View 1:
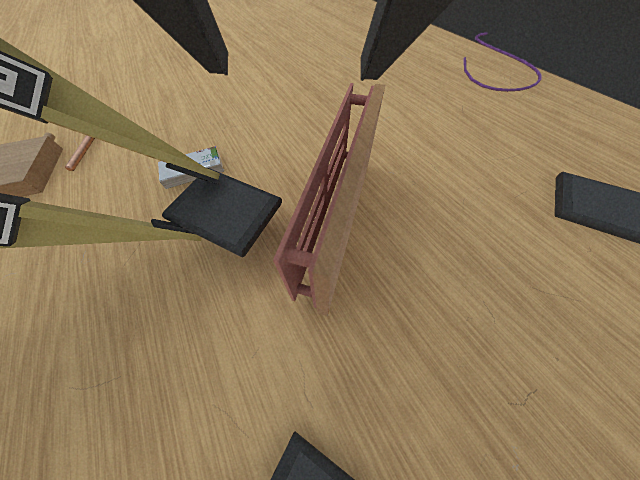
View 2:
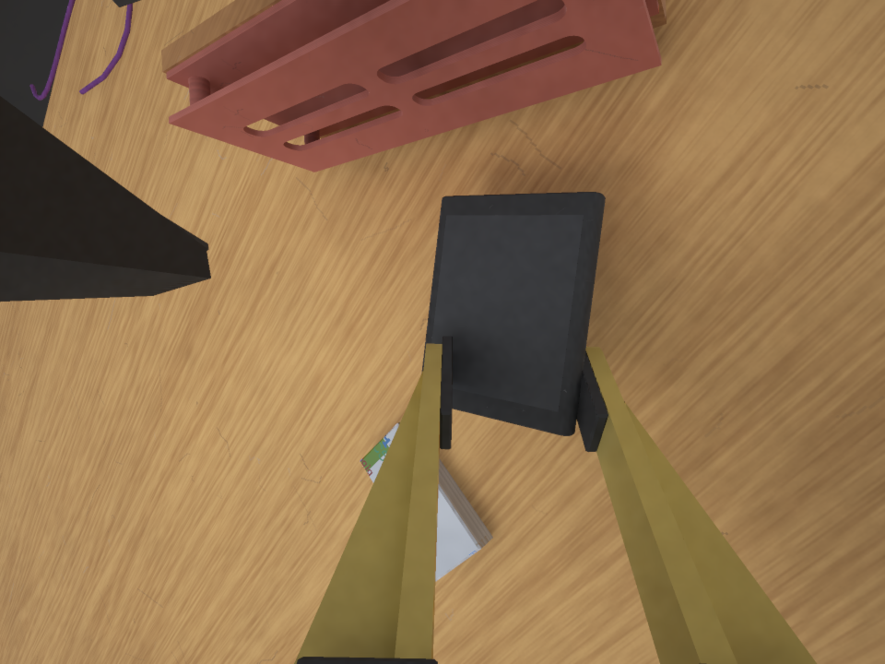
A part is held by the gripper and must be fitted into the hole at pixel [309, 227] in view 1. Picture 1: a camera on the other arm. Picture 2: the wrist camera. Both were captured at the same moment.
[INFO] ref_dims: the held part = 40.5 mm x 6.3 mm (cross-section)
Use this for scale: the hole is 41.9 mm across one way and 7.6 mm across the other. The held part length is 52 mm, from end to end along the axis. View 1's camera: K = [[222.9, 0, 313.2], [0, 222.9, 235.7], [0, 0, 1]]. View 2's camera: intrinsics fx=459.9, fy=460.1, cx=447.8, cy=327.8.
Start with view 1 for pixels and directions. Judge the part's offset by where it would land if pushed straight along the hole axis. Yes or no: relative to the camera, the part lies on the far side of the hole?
Yes
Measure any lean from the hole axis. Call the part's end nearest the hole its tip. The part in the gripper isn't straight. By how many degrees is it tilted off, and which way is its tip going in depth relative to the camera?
1.6°, tip toward the camera
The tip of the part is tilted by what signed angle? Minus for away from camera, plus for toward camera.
+1.6°
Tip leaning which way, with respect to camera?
Toward the camera.
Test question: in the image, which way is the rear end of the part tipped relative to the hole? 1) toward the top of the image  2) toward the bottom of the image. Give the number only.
1
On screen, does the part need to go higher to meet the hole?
Yes
